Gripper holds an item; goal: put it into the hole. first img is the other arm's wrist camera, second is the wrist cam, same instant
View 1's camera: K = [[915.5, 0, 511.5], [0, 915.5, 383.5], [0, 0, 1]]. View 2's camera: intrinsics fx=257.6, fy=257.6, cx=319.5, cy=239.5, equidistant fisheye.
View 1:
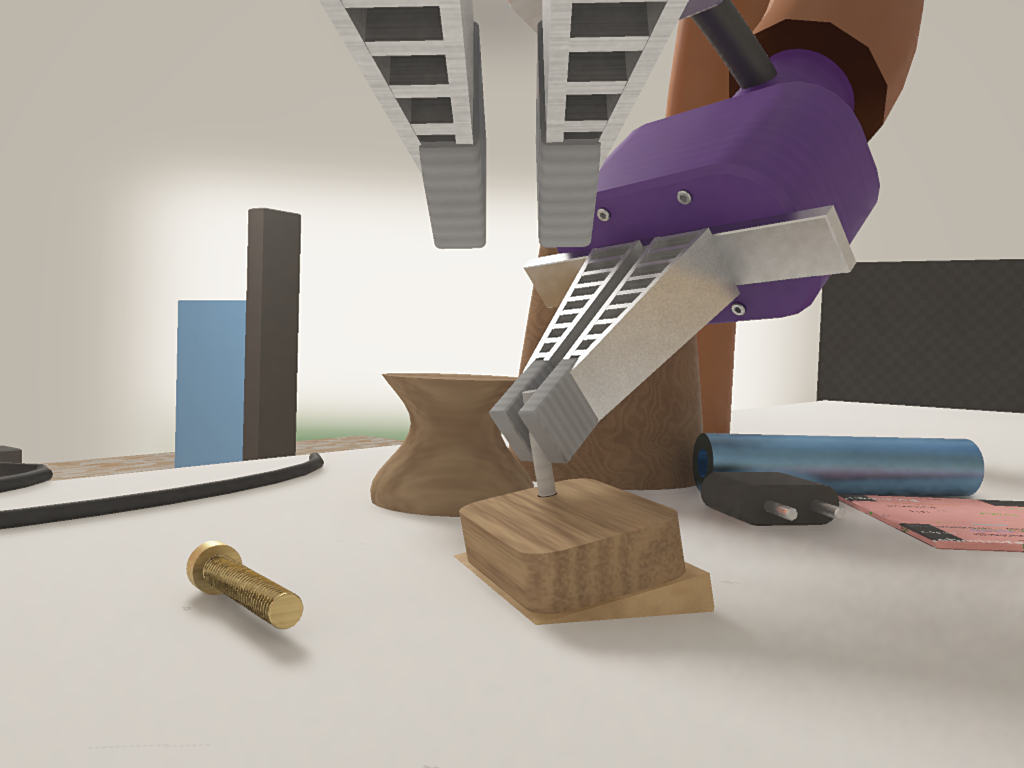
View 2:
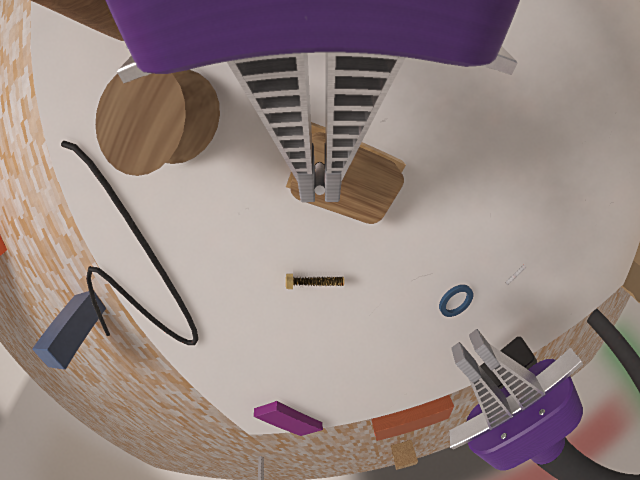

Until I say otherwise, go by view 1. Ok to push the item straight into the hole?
Yes. It's lined up and straight, so guide it straight in.
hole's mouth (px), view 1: (547, 494)
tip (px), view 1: (547, 493)
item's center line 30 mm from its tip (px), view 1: (531, 393)
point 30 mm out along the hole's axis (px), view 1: (531, 393)
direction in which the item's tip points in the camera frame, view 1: [0.16, 0.98, 0.11]
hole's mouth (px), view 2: (319, 166)
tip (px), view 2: (319, 166)
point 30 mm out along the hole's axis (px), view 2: (319, 189)
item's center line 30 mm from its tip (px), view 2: (319, 189)
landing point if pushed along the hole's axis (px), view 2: (319, 166)
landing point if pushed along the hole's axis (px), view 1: (547, 494)
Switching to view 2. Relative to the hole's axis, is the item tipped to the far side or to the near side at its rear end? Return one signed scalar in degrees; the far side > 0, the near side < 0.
0
